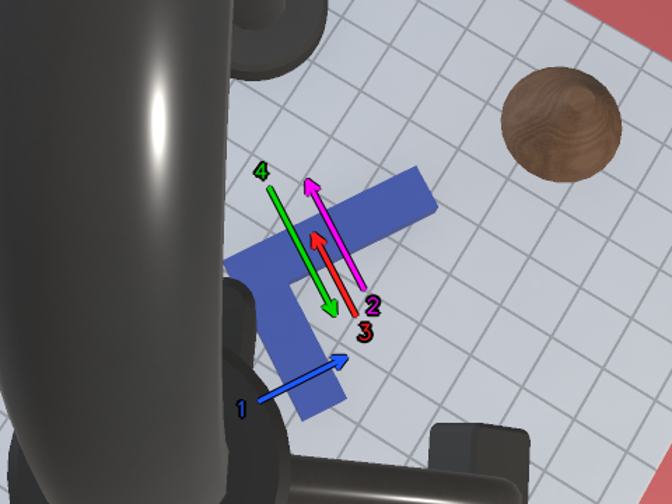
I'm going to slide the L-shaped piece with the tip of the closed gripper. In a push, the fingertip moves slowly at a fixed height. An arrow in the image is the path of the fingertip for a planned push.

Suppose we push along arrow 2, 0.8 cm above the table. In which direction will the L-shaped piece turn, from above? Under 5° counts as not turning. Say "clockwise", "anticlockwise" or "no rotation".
anticlockwise
